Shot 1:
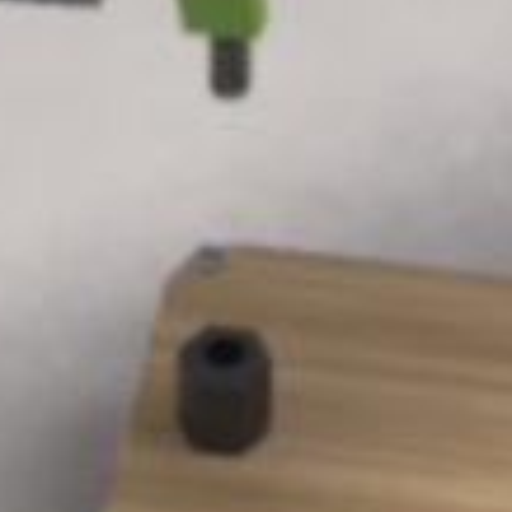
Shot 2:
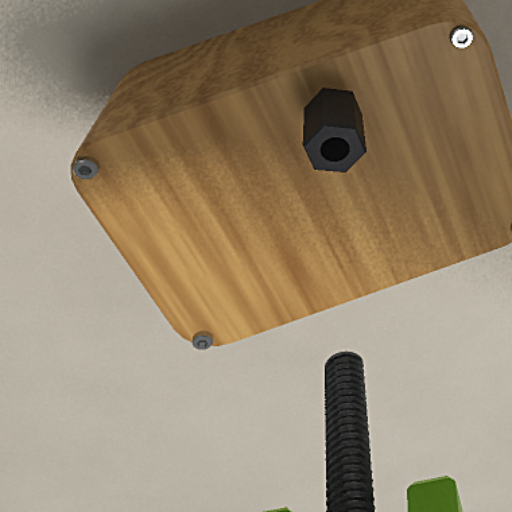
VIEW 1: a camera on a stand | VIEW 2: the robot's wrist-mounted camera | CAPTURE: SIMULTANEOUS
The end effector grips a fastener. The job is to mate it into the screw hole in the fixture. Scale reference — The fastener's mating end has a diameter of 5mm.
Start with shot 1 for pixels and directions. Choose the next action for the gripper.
It's lined up and straight, so slide it straight in.
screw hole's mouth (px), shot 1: (224, 352)
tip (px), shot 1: (229, 88)
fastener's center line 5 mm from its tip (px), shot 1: (230, 56)
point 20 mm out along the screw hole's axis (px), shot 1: (227, 237)
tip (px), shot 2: (344, 364)
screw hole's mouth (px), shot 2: (335, 149)
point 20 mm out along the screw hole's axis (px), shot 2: (338, 224)
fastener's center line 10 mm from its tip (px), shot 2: (347, 450)
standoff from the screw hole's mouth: 44.2 mm
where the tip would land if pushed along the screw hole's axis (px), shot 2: (334, 149)
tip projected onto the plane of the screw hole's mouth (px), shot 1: (224, 353)
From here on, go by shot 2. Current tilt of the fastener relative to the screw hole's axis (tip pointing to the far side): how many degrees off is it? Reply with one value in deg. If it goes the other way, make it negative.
0
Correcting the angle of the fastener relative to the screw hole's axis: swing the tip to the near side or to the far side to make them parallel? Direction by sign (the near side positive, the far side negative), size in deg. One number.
0
